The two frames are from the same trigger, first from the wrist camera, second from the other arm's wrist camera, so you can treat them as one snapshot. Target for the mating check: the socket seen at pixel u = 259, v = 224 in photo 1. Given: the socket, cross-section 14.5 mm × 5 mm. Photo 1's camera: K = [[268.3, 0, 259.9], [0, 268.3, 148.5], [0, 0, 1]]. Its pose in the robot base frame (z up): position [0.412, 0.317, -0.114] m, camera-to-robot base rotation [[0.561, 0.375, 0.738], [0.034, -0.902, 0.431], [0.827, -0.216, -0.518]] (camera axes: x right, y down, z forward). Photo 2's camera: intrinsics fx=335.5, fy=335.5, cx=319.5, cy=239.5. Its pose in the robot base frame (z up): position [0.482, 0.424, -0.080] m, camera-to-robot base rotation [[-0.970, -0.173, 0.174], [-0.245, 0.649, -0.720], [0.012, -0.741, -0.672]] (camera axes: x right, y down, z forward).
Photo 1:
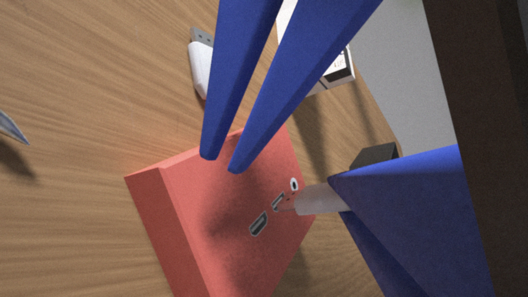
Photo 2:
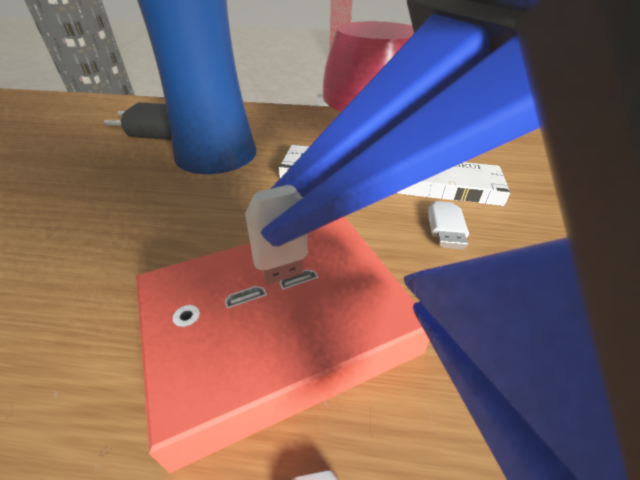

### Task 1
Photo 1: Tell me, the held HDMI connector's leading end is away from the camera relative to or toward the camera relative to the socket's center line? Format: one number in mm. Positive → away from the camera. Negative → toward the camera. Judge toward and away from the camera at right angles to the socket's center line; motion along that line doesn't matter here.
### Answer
+5
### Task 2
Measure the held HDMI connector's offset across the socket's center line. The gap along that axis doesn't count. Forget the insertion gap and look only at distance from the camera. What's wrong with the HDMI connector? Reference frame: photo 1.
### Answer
Too far from the camera.
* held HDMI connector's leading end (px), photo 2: [282, 275]
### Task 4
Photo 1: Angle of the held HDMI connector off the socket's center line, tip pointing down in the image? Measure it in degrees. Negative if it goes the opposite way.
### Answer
0
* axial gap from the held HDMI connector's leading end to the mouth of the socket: 11 mm
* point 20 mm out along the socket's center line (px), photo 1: [300, 220]
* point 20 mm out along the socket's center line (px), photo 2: [296, 241]
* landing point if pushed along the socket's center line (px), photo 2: [284, 294]
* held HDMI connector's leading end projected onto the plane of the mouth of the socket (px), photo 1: [263, 205]
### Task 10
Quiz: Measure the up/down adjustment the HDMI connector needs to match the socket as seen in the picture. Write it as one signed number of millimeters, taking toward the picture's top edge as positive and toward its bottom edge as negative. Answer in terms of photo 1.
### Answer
-8 mm
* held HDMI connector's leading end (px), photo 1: [283, 202]
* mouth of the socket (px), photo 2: [298, 278]
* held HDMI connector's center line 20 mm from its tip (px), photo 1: [327, 196]
